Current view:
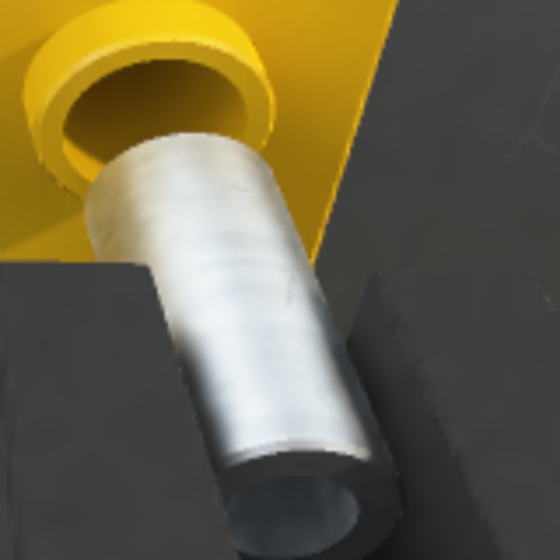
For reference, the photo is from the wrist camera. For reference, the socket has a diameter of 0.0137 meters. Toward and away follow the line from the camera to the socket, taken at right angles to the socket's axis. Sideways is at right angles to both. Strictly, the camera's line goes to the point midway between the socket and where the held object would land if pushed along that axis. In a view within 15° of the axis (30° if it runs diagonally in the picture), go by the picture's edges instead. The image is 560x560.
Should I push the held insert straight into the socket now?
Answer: Yes. It's lined up and straight, so push it straight in.
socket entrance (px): [154, 128]
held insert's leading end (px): [179, 202]
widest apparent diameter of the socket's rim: 187 px
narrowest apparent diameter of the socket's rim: 132 px
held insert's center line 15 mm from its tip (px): [238, 371]
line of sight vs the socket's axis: 45 deg
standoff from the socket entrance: 7.7 mm
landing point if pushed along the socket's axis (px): [154, 129]
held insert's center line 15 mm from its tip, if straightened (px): [237, 371]
